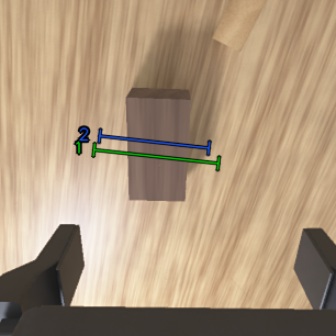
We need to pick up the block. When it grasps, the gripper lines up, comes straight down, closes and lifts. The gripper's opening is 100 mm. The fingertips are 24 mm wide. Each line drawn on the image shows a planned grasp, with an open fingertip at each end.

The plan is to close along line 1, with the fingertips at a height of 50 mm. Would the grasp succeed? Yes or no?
No
